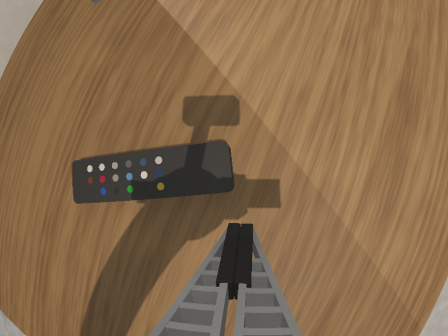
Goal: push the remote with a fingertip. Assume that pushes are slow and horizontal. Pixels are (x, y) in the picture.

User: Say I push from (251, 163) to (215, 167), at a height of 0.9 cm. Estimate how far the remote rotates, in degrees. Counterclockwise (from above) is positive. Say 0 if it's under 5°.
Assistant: 0
